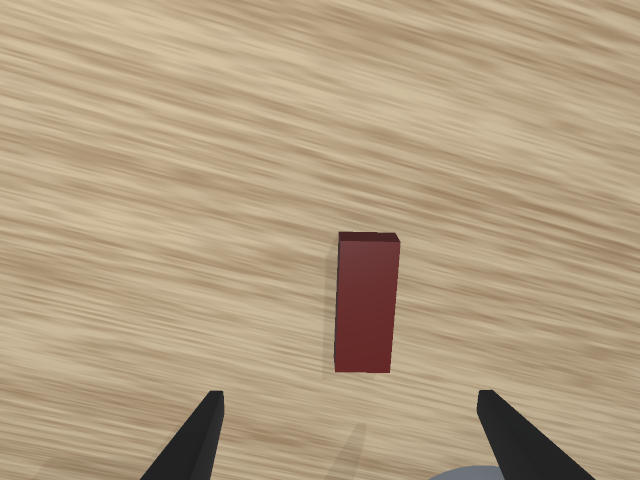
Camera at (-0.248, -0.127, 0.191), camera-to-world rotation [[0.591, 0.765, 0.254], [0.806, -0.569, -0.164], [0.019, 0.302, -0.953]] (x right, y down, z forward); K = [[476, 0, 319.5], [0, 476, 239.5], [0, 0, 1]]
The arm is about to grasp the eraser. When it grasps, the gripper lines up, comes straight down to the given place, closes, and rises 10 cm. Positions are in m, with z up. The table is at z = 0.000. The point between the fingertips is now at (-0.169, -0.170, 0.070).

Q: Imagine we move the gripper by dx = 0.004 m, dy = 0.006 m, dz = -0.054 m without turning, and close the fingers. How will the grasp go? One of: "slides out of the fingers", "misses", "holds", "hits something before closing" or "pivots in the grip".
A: misses

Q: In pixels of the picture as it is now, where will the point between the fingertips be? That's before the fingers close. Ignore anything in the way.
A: (357, 317)

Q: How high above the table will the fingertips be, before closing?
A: 0.016 m
